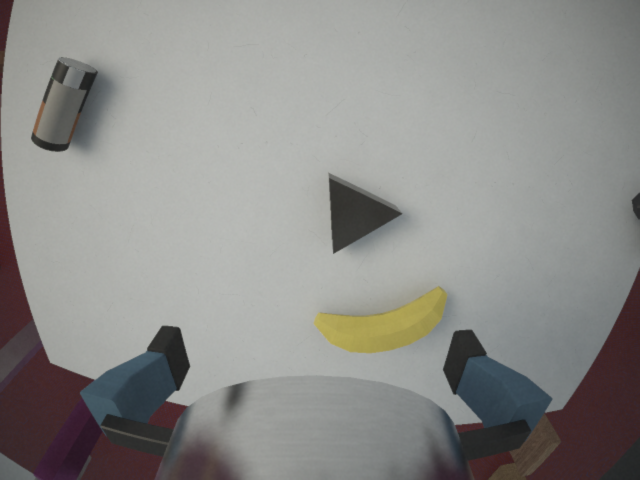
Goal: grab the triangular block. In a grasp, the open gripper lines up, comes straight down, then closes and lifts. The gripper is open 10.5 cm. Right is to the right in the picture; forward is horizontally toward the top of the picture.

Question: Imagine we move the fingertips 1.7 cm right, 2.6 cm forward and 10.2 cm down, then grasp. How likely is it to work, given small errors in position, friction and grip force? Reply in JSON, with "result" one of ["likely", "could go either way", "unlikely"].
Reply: {"result": "likely"}

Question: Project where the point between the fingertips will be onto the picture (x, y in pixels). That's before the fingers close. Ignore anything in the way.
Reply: (345, 212)

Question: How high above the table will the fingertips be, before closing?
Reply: 0.7 cm

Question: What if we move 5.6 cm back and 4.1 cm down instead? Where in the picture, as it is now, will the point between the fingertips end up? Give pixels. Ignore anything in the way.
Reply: (317, 379)

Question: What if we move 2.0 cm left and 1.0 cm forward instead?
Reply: (261, 334)
